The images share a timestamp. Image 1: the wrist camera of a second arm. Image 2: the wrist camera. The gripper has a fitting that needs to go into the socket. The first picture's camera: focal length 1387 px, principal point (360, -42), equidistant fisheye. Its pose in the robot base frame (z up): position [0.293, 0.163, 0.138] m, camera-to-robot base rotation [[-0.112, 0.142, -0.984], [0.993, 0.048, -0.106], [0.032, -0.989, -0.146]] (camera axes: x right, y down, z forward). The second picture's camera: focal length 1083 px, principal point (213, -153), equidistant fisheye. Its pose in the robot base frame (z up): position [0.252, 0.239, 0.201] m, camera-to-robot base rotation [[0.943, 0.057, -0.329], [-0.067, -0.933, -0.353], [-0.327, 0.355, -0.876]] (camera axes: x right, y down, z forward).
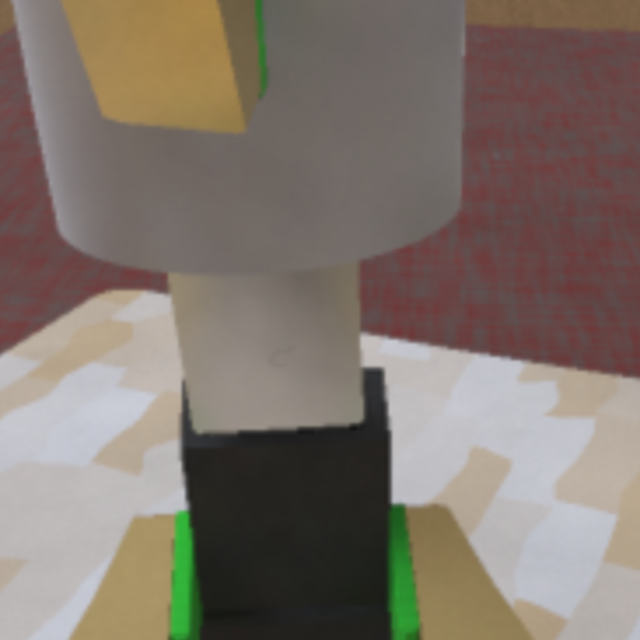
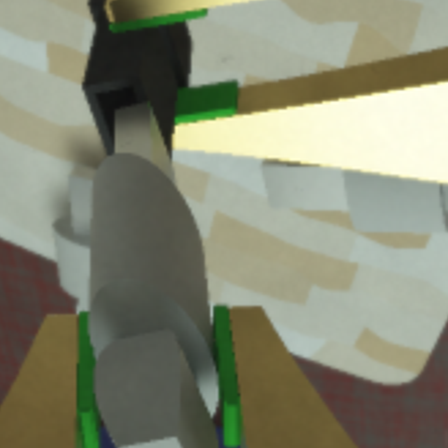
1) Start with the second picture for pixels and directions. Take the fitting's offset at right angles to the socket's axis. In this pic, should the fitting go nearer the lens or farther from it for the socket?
Farther

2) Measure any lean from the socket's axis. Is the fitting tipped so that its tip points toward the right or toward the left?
Its tip points toward the left.

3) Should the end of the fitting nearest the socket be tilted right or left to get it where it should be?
right

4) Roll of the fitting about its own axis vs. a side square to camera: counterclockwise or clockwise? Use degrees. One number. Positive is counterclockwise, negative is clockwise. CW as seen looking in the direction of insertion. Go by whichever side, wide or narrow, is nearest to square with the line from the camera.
14.7

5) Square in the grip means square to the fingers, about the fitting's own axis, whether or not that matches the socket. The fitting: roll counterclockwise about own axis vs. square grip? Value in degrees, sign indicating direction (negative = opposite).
13.9
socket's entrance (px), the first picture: (284, 407)
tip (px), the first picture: (277, 405)
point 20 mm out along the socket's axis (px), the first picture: (274, 212)
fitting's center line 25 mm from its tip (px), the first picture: (254, 164)
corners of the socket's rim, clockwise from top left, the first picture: (201, 386), (365, 381), (369, 426), (200, 432)
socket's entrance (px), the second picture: (127, 128)
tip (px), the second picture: (145, 139)
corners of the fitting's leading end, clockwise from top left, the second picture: (116, 109), (148, 101), (173, 168), (142, 176)
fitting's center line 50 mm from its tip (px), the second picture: (158, 412)
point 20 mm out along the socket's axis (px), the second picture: (114, 217)
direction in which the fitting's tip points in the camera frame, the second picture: [-0.08, -0.36, 0.93]
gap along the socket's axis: 3.0 mm
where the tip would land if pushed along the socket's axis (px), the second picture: (147, 127)
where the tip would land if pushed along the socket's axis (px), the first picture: (279, 431)
